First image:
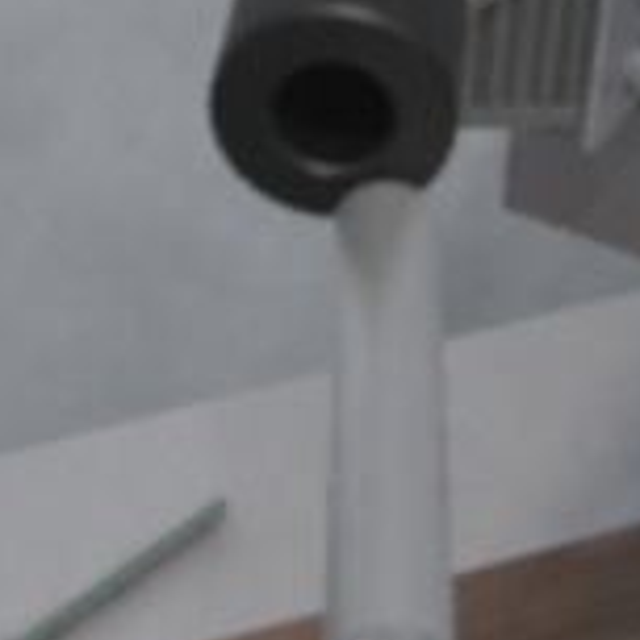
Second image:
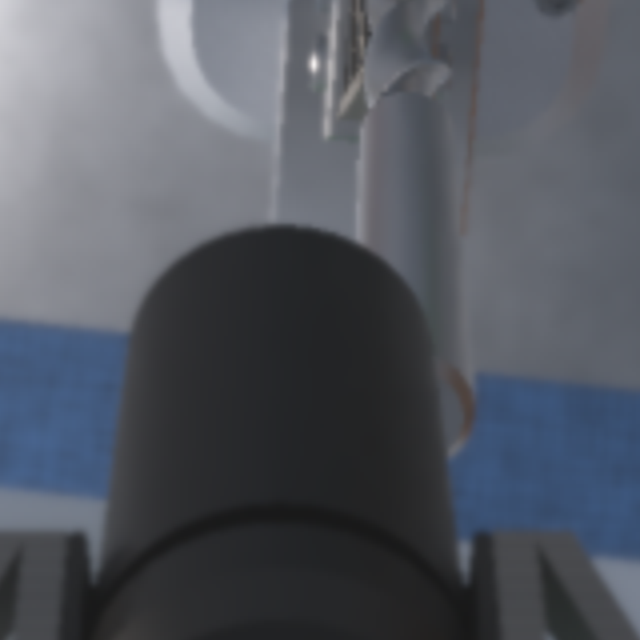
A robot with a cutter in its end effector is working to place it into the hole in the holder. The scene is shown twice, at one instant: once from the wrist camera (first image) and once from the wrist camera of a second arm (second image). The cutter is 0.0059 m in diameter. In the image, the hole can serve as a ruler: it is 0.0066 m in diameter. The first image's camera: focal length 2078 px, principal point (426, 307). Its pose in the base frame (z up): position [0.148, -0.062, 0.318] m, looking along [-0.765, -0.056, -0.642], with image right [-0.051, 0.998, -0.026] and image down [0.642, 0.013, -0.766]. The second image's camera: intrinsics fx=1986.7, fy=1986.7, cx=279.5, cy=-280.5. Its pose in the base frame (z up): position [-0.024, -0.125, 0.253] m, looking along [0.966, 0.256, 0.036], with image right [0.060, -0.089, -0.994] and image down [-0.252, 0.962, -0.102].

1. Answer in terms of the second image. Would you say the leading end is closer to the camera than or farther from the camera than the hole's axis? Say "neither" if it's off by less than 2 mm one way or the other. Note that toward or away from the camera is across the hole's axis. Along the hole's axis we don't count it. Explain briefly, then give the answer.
The second image: leading end at (411, 416), hole at (279, 357)
The first image: leading end at (386, 218), hole at (332, 119)
Let g be the gap along the axis, d the offset away from the second image's camera, and s the offset to the right in the second image
s ≈ 5.8 mm
In the second image it looks -2.6 mm out along the axis: 0.54 g - 0.84 d + 0.05 s = -2.6
In the first image it looks 3.9 mm across the axis (right is positive): 1.0 d + 0.05 s = 3.9
Solving: g = 0.3 mm, d = 3.6 mm
So: farther
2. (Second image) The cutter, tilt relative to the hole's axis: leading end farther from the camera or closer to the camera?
closer
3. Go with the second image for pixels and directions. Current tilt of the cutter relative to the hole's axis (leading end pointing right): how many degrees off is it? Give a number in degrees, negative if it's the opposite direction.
-3
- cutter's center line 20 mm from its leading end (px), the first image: (388, 467)
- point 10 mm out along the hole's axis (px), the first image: (314, 221)
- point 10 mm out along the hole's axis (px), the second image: (279, 243)
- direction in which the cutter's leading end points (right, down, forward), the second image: [-0.06, 0.18, -0.98]
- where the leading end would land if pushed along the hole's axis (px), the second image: (412, 421)
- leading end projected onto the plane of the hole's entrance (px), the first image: (386, 214)
